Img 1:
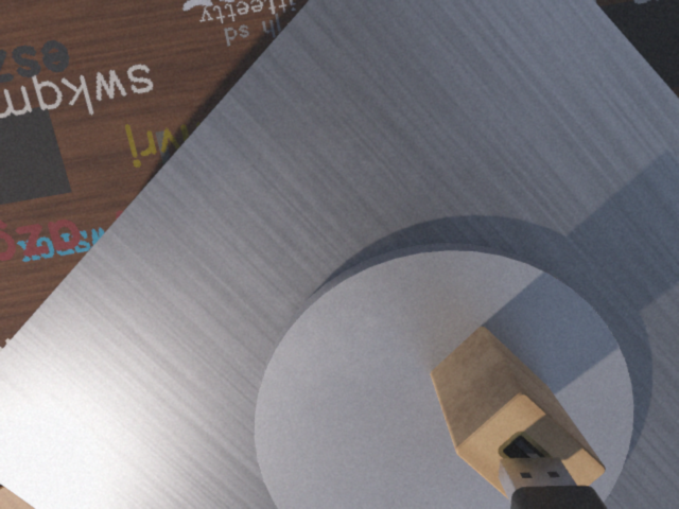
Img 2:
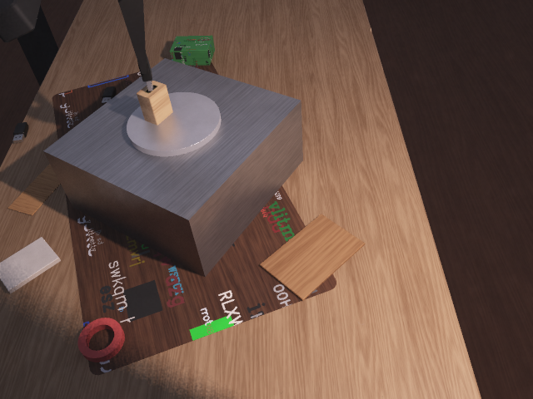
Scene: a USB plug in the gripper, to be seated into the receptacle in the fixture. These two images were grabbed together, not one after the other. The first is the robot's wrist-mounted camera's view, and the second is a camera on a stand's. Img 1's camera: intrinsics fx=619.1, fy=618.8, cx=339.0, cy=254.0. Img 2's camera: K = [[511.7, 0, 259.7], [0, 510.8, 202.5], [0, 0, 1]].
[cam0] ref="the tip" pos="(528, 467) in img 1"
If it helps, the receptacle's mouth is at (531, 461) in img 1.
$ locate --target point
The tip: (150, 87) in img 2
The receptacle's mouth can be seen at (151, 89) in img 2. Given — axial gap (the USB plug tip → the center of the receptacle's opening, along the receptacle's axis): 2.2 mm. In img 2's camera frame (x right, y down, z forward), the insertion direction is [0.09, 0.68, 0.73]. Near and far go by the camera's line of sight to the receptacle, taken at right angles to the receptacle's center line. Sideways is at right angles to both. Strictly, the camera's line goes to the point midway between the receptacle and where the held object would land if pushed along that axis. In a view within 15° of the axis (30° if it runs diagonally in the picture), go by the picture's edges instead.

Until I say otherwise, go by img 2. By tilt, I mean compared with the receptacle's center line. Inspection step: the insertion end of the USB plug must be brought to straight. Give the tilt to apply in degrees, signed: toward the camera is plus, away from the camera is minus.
-2°
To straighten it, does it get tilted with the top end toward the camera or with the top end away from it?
Top toward
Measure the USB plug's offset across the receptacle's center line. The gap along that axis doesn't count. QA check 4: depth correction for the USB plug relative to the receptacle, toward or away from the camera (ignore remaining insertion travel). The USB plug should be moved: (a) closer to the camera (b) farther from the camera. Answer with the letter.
b
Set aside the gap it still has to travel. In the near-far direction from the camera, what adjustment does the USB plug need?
Move it farther from the camera.
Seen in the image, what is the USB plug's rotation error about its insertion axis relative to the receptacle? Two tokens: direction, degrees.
anticlockwise 44
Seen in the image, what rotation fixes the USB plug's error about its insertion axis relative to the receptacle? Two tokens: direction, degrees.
clockwise 44
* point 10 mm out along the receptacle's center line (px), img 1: (548, 493)
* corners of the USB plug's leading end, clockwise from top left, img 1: (499, 457), (559, 456), (557, 476), (497, 477)
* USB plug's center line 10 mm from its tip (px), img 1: (546, 499)
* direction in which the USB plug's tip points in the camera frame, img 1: [-0.04, -0.27, 0.96]
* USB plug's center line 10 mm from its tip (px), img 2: (148, 79)
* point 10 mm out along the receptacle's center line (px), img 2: (148, 80)
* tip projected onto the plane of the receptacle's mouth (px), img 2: (151, 89)
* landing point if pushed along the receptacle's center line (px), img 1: (525, 460)
